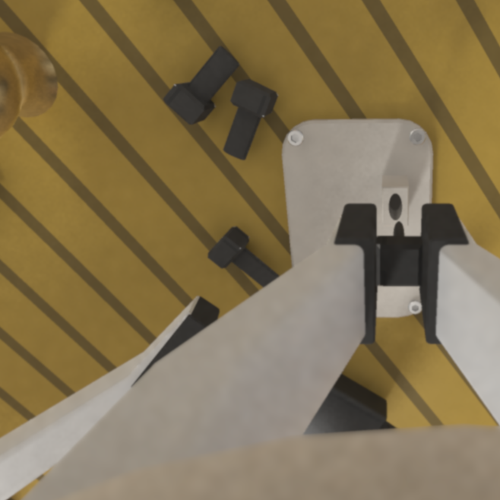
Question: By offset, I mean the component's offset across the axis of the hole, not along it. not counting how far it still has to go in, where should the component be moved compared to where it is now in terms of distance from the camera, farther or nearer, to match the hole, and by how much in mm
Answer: nearer, 3.1 mm

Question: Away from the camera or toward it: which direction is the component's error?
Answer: Away from the camera.

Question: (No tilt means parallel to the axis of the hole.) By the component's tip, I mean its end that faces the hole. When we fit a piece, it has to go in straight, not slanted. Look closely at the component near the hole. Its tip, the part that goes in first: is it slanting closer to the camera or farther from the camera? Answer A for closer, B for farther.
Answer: B

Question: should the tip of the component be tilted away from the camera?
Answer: no

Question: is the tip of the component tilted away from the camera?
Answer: yes

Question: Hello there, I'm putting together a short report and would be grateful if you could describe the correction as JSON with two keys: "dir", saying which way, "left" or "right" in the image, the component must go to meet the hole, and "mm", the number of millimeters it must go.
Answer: {"dir": "left", "mm": 0.6}

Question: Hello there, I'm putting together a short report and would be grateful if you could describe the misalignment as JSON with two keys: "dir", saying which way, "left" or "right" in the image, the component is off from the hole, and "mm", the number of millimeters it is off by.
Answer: {"dir": "right", "mm": 0.6}
